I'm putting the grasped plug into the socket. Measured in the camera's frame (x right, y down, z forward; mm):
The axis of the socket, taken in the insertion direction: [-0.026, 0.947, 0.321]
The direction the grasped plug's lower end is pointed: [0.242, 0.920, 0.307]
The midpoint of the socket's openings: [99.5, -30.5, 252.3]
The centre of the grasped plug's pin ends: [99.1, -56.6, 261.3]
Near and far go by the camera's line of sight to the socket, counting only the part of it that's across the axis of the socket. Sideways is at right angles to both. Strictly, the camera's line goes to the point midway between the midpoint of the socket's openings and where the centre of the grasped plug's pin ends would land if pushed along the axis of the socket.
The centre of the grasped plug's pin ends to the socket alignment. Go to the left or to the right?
Right
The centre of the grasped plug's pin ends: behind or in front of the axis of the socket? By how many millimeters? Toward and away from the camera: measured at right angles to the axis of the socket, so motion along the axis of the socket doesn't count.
Behind, 15 mm
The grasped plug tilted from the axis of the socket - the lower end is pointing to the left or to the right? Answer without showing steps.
Right
